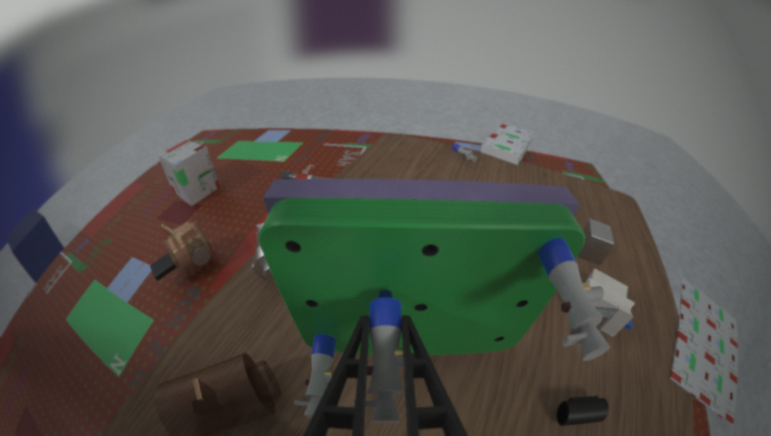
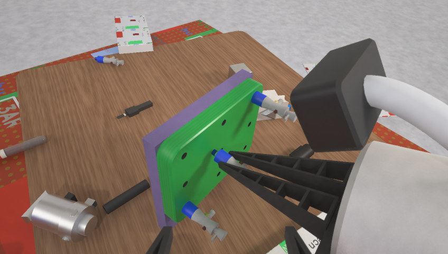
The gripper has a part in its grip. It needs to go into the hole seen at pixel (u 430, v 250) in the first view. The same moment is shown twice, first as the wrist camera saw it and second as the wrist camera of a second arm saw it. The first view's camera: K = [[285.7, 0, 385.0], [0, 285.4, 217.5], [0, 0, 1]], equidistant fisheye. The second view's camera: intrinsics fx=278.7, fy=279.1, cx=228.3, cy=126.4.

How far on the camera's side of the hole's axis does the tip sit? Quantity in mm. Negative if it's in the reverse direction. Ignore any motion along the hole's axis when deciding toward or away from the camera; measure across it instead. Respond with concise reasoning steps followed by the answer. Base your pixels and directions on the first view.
The first view: tip at (385,292), hole at (430,250)
The second view: tip at (212,151), hole at (223,122)
Let g be the gap along the axis, d the offset away from the first view's camera, and s the offset to the right in the first view
s ≈ -15.9 mm
In the first view it looks 13.7 mm out along the axis: 0.72 g + 0.69 d + 0.08 s = 13.7
In the second view it looks 24.8 mm across the axis (down is positive): 0.61 d - 0.79 s = 24.8
Solving: g = 1.6 mm, d = 20.1 mm
=> -20.1

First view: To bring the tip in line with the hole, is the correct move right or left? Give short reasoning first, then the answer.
Tip at (385,292), hole at (430,250)
Gap along the axis ≈ 1.8 mm
Pushed straight in, it lands at (385,288)
Its miss has a component of 45.6 px left
Scale that way ≈ 2.87 px/mm
Offset = 45.6 / 2.87 = 15.9 mm
=> Right

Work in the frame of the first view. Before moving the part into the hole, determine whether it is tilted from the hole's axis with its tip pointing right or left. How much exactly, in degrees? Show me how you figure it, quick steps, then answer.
Tip at (385,292)
30 mm back along its center line: (385,370)
If it were straight, that would be at (382,368)
The difference has a component of 2.3 px right
At about 3.17 px/mm, that's 2.3 / 3.17 = 0.7 mm
Its back end leans asin(0.7 / 30) = 1° that way, so its tip points left
=> Left, 1°

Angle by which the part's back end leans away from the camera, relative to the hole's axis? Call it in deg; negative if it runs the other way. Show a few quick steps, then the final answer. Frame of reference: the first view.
If it were straight, the part would be seen about 54° from end-on
It's seen about 59° from end-on
Its back end leans 59 - 54 = 5° away from the camera, so its tip points towards the camera
=> +5
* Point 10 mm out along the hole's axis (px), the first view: (432,274)
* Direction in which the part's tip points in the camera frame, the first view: [0.00, -0.69, 0.72]
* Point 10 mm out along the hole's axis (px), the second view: (233,128)
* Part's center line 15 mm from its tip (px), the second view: (227,161)
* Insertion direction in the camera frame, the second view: [-0.80, -0.46, 0.38]
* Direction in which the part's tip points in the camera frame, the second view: [-0.81, -0.50, 0.31]
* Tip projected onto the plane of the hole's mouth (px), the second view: (211,150)
